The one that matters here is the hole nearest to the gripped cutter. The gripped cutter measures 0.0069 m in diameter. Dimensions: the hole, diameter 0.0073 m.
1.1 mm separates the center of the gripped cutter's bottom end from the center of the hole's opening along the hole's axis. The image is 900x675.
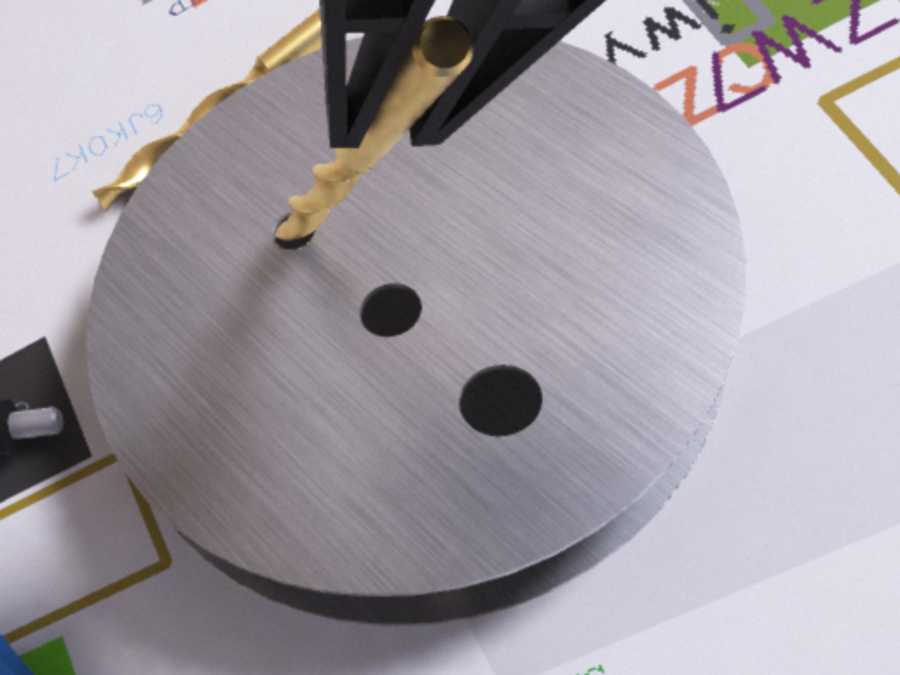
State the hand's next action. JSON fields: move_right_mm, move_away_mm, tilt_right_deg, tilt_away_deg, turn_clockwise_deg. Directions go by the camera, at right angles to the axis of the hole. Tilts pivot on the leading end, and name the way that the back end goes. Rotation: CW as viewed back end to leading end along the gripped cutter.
{"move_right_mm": 0.0, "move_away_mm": -0.1, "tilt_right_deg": -16, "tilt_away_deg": 25, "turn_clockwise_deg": 0}
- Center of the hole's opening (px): [293, 230]
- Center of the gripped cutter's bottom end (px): [292, 226]
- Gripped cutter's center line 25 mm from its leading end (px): [326, 186]
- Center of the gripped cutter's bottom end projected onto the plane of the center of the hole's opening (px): [293, 230]
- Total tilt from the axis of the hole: 30°
